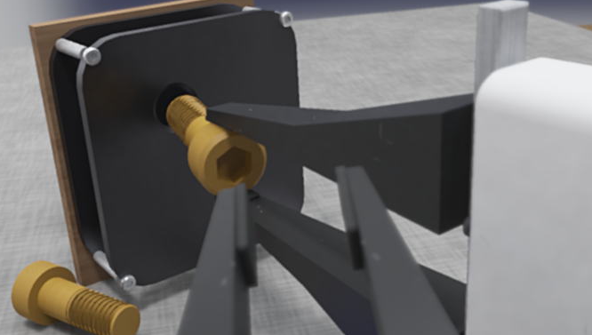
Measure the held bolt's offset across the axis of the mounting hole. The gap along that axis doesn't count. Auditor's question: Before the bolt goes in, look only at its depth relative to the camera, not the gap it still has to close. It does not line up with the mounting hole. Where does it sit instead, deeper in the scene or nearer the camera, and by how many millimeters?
Deeper in the scene, 1.4 mm

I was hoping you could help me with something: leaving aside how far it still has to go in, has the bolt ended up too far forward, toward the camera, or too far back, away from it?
back

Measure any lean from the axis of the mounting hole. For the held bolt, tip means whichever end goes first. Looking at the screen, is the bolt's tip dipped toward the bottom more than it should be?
No

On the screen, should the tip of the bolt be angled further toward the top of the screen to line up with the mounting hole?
No

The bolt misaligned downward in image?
Yes

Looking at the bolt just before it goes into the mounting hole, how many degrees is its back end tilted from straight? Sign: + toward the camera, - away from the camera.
+8°

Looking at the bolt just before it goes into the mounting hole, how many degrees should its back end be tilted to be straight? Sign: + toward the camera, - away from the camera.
-8°

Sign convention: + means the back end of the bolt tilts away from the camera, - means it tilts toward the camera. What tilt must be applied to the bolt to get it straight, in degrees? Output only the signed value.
+8
